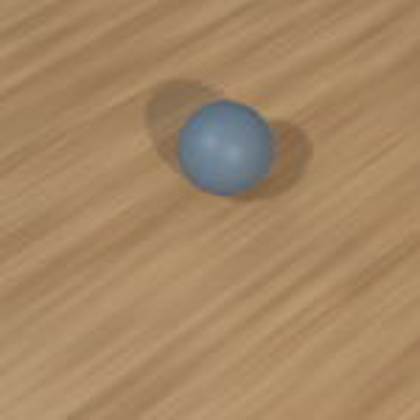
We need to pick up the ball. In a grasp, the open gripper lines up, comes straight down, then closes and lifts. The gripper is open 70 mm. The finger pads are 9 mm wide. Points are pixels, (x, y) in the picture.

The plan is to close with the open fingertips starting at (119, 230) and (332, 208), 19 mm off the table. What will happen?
The fingers miss it, and close on air.
